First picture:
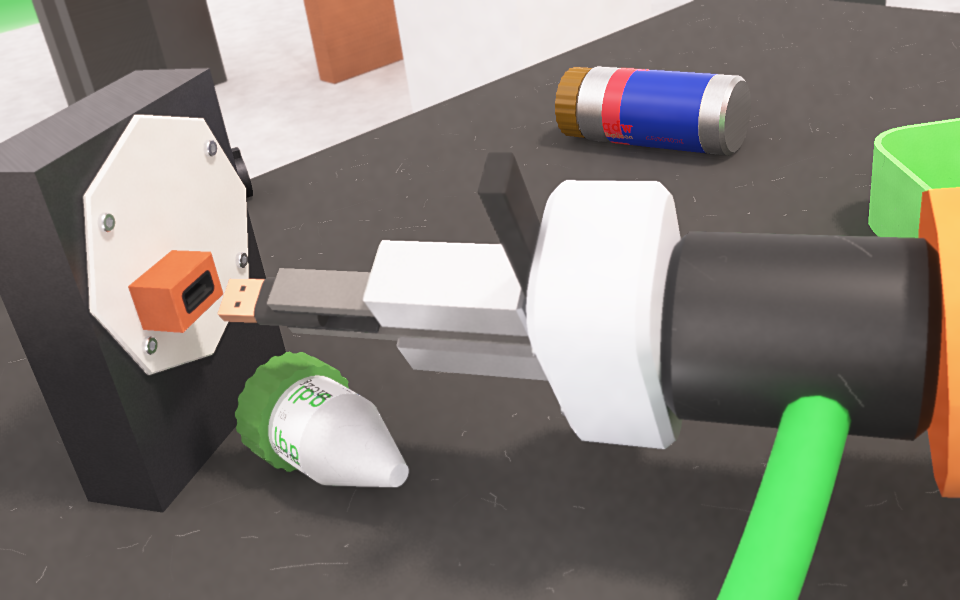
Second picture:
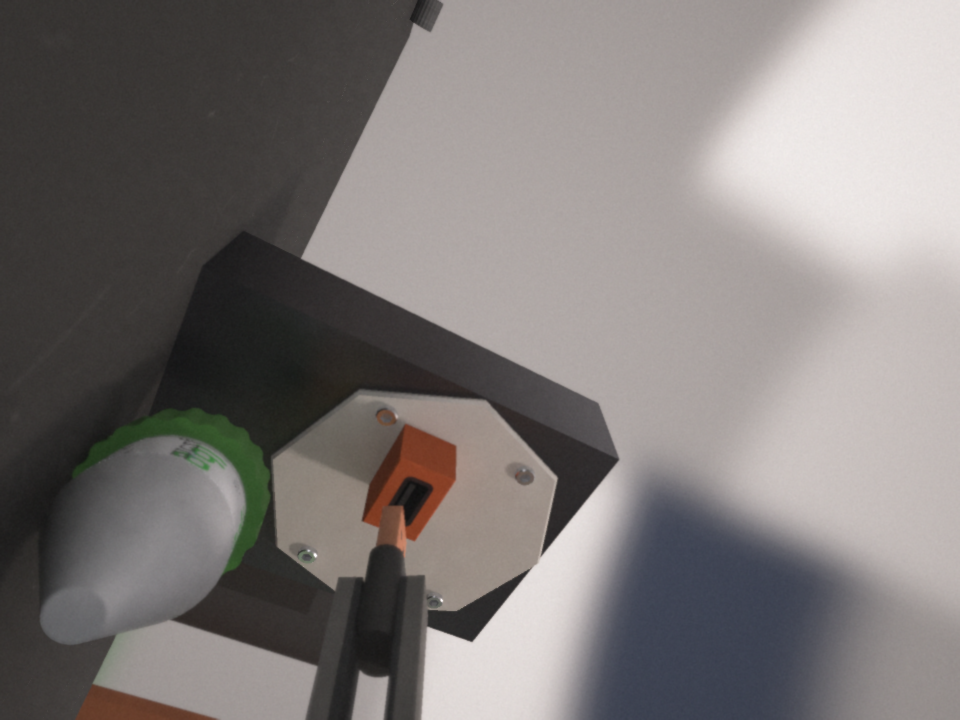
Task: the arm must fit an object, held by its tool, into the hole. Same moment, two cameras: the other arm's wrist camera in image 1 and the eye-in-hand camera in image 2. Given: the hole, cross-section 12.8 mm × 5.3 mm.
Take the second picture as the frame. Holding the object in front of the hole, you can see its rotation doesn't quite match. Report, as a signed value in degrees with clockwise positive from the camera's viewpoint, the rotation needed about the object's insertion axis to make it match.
+29 degrees
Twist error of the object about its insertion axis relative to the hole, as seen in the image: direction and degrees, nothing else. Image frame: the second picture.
counterclockwise 29°
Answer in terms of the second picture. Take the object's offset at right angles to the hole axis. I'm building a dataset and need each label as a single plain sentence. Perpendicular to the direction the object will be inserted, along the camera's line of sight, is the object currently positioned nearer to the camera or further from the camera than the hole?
It is positioned nearer to the camera.
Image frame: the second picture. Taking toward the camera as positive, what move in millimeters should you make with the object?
-1 mm
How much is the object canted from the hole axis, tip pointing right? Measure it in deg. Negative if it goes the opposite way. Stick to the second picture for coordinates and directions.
0
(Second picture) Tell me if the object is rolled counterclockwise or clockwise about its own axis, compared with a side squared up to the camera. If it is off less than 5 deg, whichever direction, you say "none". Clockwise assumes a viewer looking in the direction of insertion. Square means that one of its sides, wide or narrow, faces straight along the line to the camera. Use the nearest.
counterclockwise
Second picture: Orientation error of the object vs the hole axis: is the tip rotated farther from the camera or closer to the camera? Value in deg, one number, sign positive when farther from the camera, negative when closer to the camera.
-2
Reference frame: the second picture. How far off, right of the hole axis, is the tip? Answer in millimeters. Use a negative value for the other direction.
-2
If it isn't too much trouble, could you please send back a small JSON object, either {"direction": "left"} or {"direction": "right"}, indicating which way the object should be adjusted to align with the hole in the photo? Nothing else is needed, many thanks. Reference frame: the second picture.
{"direction": "right"}
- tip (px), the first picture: (226, 300)
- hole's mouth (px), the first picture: (198, 291)
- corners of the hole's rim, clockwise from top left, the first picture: (183, 294), (207, 273), (212, 288), (188, 310)
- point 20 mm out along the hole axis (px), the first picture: (257, 295)
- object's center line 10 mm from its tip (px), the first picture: (257, 300)
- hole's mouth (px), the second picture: (407, 502)
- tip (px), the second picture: (394, 524)
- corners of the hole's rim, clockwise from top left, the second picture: (409, 479), (429, 487), (406, 523), (386, 516)
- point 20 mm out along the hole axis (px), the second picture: (400, 565)
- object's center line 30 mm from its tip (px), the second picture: (376, 644)
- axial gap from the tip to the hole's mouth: 9 mm
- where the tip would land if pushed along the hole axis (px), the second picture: (398, 498)
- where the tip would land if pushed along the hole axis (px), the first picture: (200, 298)
